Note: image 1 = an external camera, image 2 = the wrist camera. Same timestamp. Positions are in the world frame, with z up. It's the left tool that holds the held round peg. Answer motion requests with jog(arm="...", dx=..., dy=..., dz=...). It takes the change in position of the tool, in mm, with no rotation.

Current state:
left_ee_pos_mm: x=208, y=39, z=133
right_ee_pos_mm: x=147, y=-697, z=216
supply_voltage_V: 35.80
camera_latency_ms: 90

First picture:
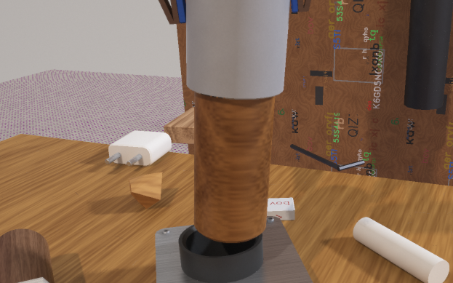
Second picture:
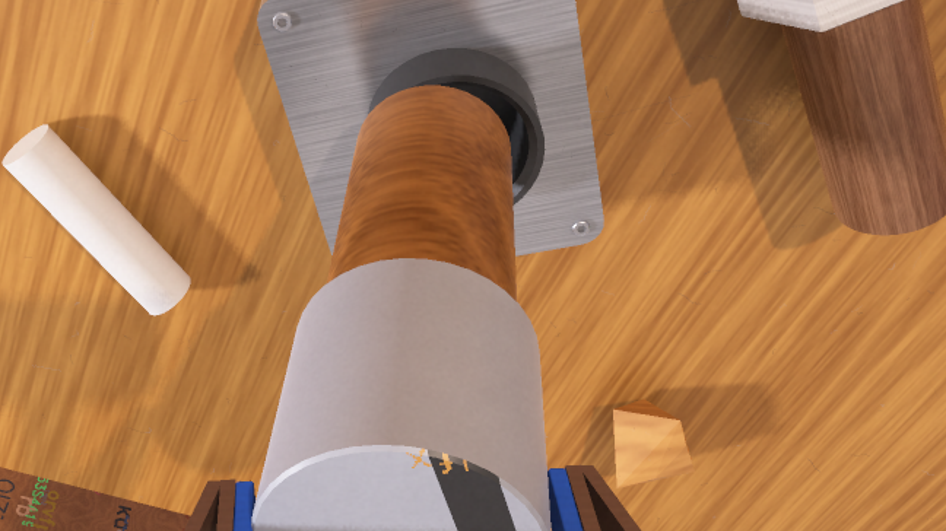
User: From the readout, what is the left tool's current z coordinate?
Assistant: 133 mm

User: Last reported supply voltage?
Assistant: 35.80 V
